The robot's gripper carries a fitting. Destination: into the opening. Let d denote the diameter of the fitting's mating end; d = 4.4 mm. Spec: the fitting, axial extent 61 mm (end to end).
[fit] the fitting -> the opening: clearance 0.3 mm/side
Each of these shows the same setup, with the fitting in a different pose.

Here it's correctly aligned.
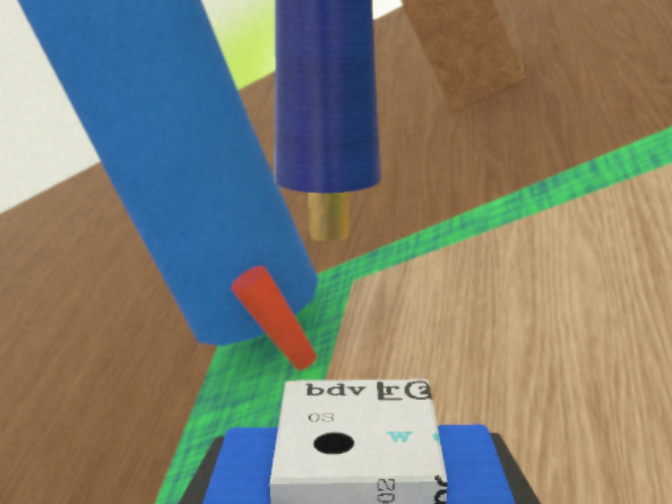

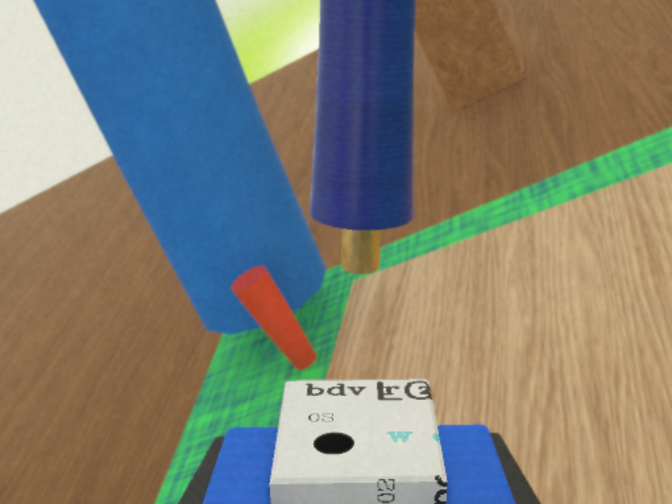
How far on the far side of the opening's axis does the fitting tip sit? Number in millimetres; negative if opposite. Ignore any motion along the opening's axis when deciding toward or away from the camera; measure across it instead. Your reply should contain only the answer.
+0.7

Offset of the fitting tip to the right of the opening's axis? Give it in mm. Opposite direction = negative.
+3.5

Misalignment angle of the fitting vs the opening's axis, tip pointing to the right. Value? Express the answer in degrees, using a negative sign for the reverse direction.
-2
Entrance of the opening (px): x=333, y=443
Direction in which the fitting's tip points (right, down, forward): [-0.04, 0.91, 0.42]

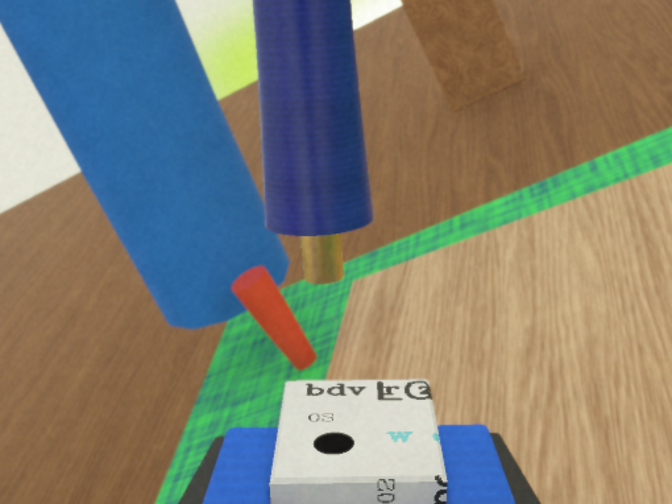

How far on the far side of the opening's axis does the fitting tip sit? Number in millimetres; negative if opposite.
-3.2

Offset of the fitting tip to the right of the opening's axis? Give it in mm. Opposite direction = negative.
-0.7

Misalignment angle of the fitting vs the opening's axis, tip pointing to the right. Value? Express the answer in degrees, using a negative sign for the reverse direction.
+3
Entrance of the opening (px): x=333, y=443
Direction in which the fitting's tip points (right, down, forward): [0.05, 0.93, 0.37]

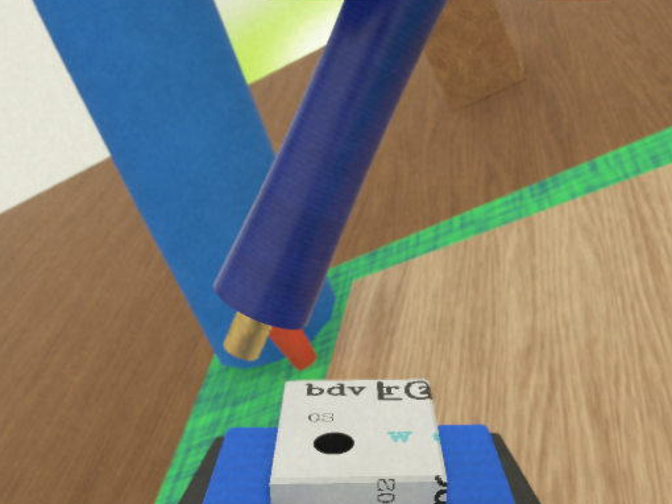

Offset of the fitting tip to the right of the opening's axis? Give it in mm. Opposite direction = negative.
-10.7

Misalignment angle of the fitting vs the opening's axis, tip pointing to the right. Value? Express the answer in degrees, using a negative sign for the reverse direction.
-25
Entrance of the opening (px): x=333, y=443
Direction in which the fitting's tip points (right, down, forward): [-0.42, 0.86, 0.28]

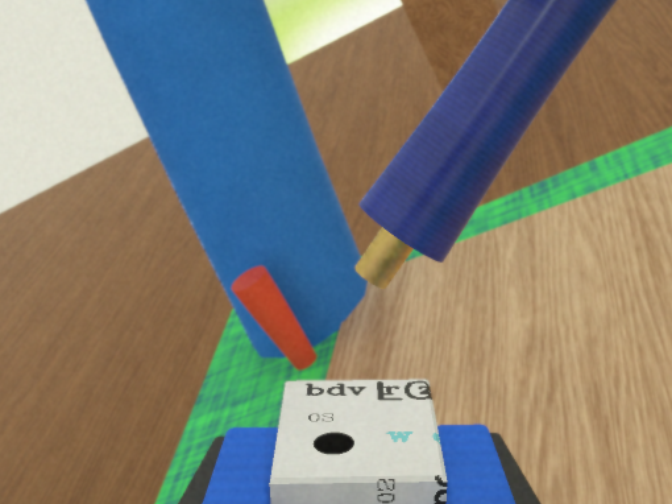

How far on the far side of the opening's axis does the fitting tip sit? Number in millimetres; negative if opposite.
+0.8

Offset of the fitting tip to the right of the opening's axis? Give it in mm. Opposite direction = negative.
+4.6

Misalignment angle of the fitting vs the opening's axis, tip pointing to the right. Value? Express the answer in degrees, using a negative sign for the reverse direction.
-34
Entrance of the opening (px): x=333, y=443
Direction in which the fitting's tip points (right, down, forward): [-0.56, 0.80, 0.23]

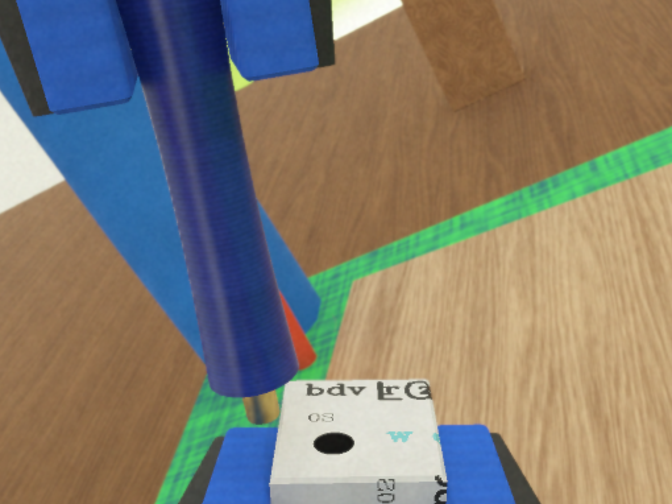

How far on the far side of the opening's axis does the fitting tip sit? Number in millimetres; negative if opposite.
+6.9

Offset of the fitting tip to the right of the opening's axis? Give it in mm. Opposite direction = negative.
-8.8

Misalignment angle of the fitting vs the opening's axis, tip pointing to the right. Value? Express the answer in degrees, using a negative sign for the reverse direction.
+8
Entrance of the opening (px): x=333, y=443
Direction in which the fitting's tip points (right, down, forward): [0.13, 0.89, 0.43]

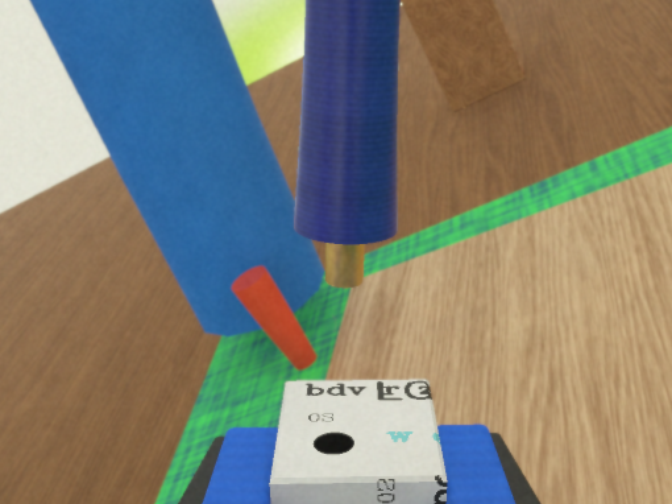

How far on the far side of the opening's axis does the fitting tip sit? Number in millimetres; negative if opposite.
+0.4

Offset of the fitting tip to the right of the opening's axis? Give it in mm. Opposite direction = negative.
+1.6

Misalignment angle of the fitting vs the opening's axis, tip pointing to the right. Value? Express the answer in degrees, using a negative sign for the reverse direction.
-2
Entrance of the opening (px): x=333, y=443
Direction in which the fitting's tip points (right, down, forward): [-0.05, 0.91, 0.41]

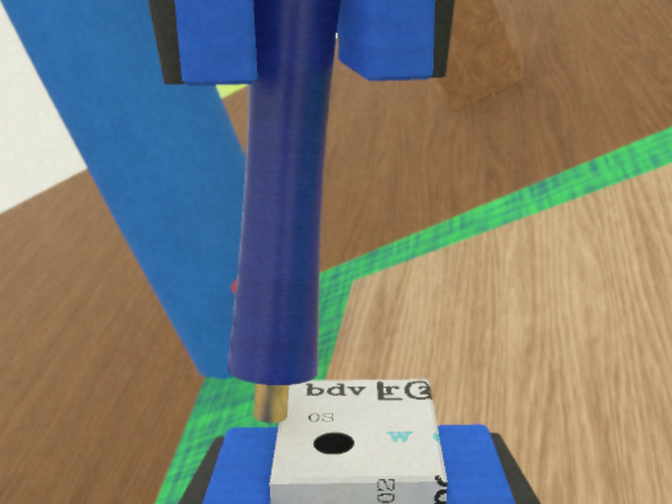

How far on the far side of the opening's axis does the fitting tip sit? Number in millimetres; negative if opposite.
+6.3

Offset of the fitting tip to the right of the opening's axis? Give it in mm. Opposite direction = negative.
-8.0

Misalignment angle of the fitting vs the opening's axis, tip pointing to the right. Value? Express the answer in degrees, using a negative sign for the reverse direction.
-6
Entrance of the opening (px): x=333, y=443
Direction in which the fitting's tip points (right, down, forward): [-0.09, 0.97, 0.25]
